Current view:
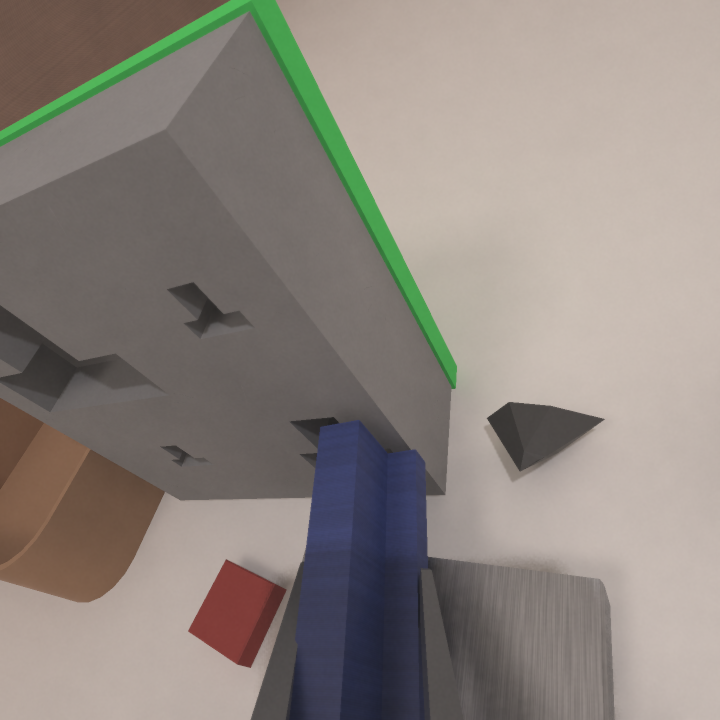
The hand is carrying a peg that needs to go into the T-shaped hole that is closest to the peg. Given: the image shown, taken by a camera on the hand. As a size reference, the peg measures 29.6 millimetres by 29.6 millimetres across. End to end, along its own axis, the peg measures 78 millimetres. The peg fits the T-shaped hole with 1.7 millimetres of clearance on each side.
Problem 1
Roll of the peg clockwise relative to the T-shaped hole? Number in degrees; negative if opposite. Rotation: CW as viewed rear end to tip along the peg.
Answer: 1
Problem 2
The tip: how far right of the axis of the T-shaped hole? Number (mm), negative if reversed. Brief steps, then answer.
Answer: Tip at [361, 447], T-shaped hole at [336, 445]
Gap along the axis ≈ 3.8 mm
Pushed straight in, it lands at [363, 436]
Its miss has a component of 24.8 px right
Scale that way ≈ 3.24 px/mm
Offset = 24.8 / 3.24 = 7.7 mm
Answer: 7.7
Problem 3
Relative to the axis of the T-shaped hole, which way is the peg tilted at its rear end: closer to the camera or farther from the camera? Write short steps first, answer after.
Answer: If it were straight, the peg would be seen about 65° from end-on
It's seen about 63° from end-on
Its rear end leans 65 - 63 = 2° closer to the camera, so its tip points farther from the camera
Answer: Closer
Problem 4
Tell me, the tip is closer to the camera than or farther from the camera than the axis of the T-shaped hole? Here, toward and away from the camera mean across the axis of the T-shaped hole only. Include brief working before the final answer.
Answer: Tip at [361, 447], T-shaped hole at [336, 445]
Gap along the axis ≈ 3.8 mm
Pushed straight in, it lands at [363, 436]
Its miss has a component of 13.9 px closer to the camera
Scale that way ≈ 1.44 px/mm
Offset = 13.9 / 1.44 = 9.7 mm
Answer: Closer
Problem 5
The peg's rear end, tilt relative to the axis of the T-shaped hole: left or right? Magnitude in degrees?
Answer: 5 degrees right
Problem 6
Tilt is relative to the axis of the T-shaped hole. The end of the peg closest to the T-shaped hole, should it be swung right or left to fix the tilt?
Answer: It should be swung right.
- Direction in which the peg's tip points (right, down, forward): [0.06, -0.79, 0.61]
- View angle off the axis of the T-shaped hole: 65 degrees
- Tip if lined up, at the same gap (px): [334, 456]
